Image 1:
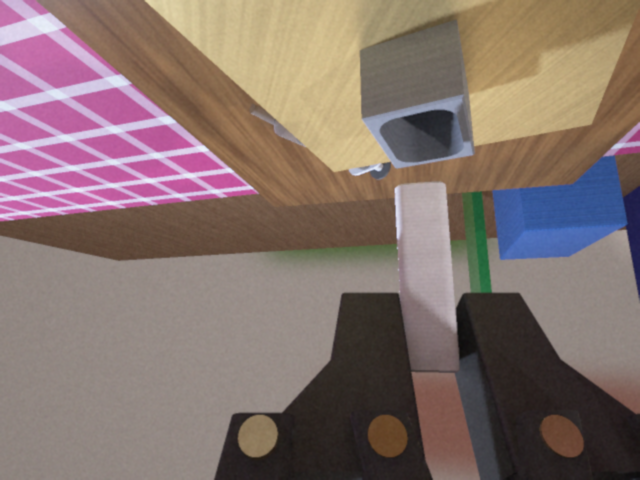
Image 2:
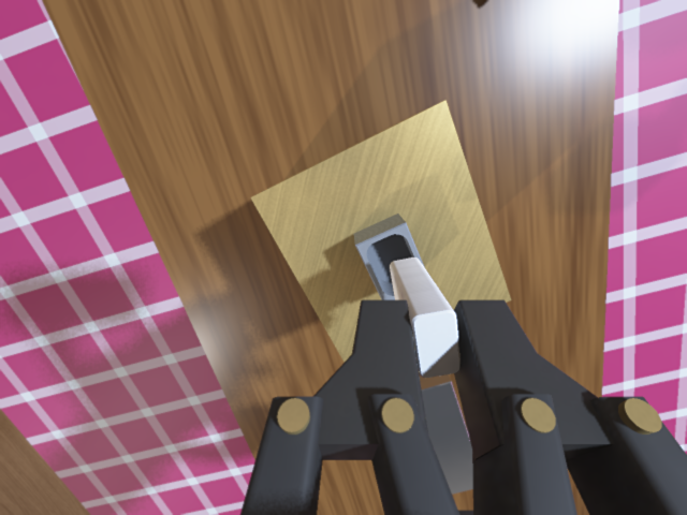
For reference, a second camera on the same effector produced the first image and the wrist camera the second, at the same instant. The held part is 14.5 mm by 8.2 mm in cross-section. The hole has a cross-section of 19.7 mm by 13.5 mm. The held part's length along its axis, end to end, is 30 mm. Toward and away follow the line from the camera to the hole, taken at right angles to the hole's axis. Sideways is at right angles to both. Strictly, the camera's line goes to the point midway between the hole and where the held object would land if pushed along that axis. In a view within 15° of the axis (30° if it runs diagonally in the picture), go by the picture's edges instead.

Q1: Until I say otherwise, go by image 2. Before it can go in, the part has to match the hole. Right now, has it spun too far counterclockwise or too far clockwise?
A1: clockwise

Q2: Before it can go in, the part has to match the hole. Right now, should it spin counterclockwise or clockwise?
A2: counterclockwise

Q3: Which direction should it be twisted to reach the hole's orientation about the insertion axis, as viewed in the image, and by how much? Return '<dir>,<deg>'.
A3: counterclockwise,14

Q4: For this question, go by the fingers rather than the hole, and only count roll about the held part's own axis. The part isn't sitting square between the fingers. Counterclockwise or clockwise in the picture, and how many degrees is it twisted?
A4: Counterclockwise, 12°

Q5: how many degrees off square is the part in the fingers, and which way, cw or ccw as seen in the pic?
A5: 12° ccw

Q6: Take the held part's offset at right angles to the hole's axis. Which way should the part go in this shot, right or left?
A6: It should go left.

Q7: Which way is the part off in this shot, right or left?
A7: It's off to the right.

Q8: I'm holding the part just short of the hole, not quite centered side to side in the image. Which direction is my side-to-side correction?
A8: Leftward.

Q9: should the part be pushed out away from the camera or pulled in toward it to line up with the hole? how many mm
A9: pulled in toward the camera, 1.2 mm

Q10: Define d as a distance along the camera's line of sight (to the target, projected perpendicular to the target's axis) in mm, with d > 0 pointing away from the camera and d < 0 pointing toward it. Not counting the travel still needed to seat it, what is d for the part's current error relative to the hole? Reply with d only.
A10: 1.2
